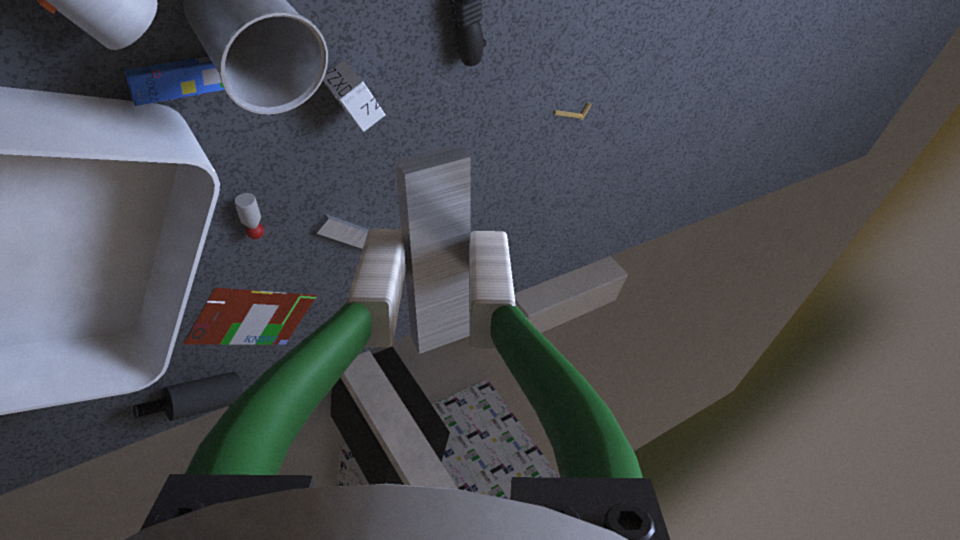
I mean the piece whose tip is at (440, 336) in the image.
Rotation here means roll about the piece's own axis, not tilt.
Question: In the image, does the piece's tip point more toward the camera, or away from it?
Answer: away

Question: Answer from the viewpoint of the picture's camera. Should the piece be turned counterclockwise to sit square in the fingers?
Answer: no

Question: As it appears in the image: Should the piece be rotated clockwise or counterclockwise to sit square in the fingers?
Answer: clockwise
